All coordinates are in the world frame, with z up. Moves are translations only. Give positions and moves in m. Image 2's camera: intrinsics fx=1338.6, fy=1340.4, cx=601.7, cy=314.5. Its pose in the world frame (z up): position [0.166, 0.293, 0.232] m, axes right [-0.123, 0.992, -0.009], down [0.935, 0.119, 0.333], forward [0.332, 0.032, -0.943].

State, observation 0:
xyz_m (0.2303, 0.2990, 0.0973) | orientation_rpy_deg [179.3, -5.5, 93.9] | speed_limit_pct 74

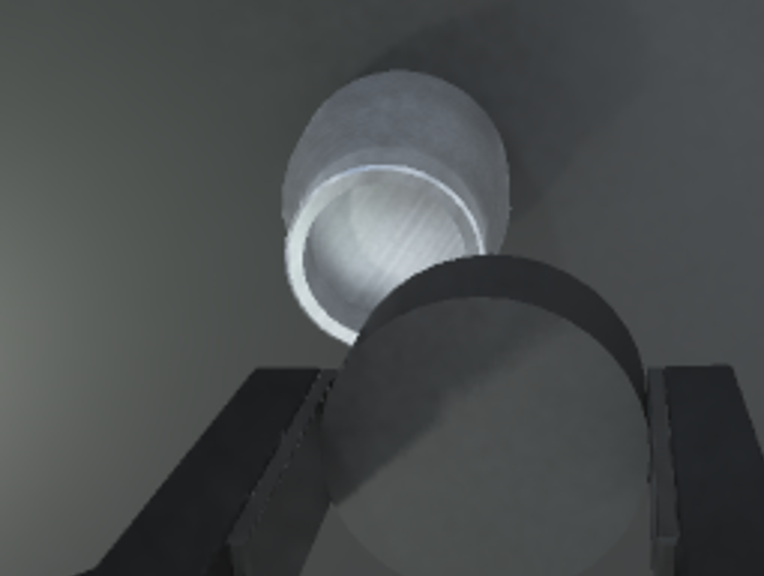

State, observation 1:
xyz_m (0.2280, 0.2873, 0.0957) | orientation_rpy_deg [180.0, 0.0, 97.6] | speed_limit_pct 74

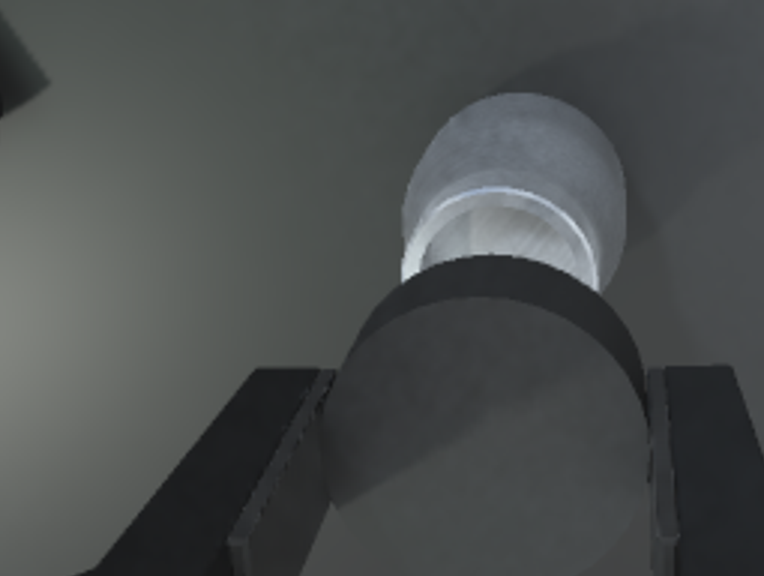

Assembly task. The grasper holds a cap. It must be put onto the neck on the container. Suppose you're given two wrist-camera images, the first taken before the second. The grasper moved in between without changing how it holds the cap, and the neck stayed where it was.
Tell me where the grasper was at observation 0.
(0.2303, 0.2990, 0.0973)
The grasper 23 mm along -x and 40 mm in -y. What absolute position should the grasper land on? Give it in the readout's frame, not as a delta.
(0.2050, 0.2473, 0.0957)
